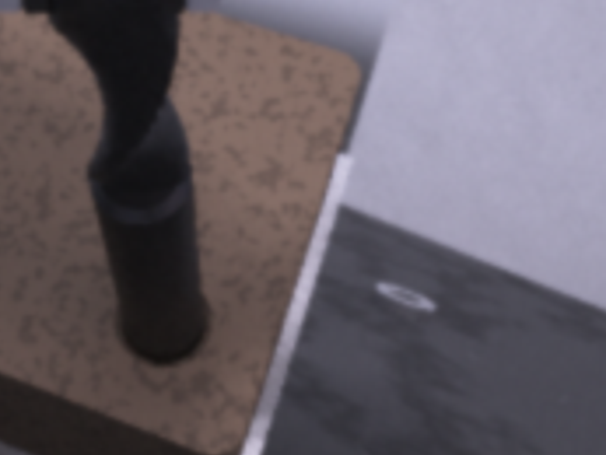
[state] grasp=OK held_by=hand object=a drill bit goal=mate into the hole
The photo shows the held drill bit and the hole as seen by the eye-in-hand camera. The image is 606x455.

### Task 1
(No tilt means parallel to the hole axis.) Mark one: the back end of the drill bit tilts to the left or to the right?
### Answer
left
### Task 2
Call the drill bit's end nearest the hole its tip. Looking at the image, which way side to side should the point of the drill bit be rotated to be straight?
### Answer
Left
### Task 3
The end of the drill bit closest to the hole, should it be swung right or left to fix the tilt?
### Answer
It should be swung left.
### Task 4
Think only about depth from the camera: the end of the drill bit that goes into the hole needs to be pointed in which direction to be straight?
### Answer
Toward the camera
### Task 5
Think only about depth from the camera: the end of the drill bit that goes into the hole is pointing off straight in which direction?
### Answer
Away from the camera
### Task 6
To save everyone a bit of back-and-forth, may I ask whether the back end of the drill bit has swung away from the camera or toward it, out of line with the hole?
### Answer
Toward
